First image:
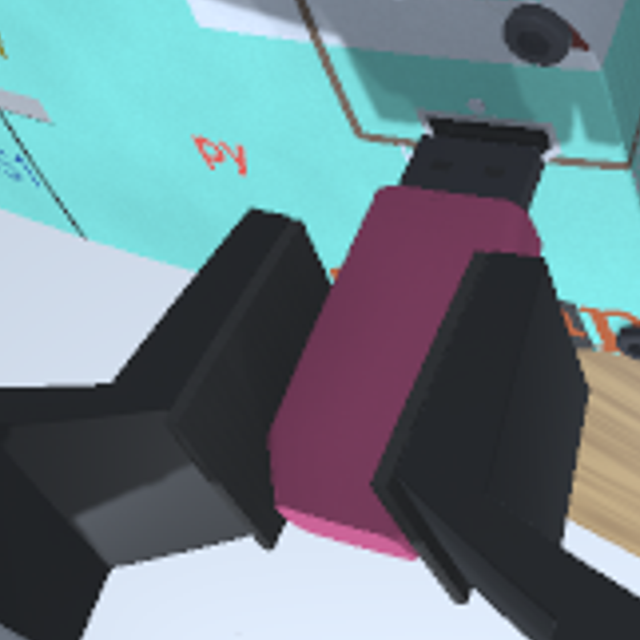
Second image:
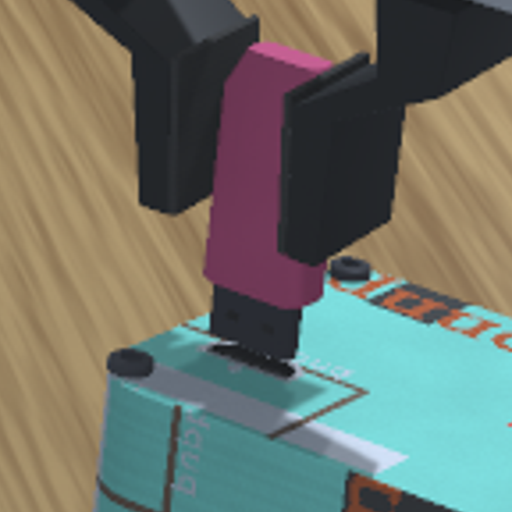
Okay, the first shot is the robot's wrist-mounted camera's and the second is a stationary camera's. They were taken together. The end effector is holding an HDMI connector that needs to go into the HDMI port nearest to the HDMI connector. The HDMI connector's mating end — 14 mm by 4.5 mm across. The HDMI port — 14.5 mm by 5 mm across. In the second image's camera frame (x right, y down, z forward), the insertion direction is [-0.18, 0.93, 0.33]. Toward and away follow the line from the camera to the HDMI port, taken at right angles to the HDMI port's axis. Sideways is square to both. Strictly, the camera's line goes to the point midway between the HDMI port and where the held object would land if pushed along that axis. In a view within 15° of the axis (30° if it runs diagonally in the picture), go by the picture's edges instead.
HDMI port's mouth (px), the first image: (490, 138)
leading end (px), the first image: (485, 153)
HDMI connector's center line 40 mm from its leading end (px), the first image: (362, 481)
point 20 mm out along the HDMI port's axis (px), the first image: (431, 283)
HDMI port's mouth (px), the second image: (254, 359)
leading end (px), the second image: (255, 344)
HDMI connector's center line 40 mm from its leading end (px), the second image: (286, 91)
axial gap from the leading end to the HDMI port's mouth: 2.3 mm
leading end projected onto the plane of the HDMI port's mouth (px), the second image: (254, 359)
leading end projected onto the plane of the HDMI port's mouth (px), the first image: (491, 138)
